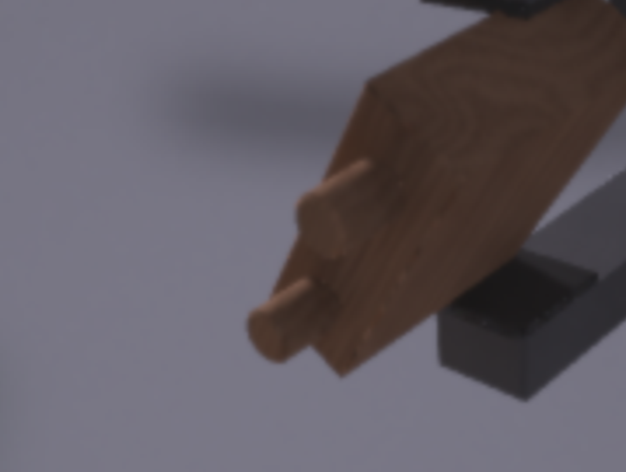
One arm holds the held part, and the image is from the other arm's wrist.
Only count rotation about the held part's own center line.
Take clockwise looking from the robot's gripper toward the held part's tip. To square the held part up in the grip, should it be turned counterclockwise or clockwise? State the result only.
clockwise
